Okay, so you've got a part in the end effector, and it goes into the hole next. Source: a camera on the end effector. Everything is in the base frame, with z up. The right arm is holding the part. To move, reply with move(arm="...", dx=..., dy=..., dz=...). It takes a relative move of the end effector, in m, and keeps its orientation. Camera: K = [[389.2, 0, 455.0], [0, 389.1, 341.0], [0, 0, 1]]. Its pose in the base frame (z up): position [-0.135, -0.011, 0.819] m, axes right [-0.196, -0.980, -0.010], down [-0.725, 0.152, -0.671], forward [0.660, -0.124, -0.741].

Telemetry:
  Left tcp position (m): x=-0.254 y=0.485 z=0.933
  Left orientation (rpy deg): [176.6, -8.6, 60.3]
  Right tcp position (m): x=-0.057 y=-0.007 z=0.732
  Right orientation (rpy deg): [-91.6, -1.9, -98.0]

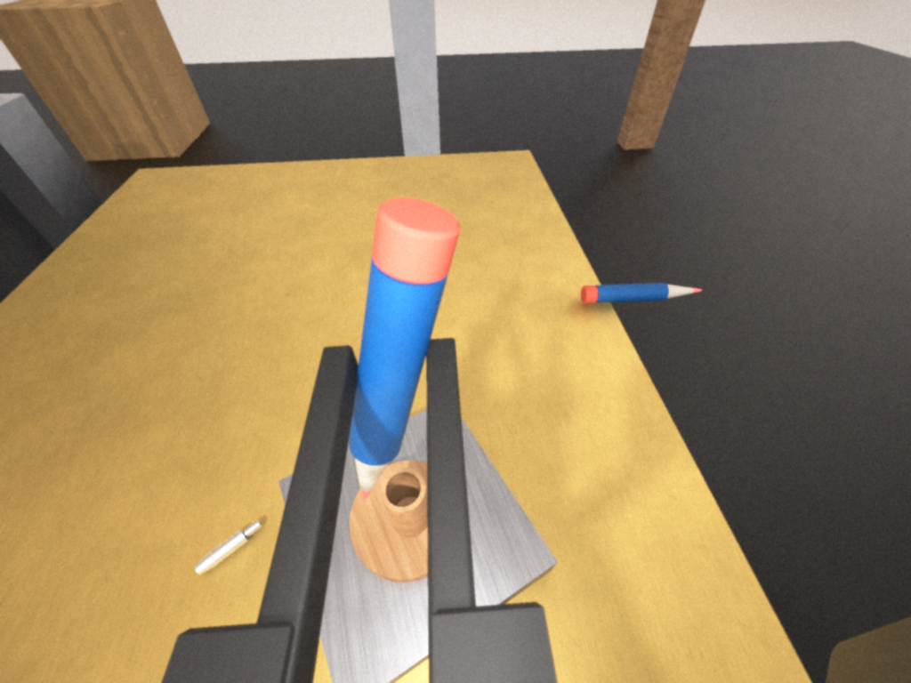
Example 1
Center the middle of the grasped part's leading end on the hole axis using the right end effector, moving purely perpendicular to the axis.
move(arm="right", dx=0.018, dy=-0.013, dz=0.000)
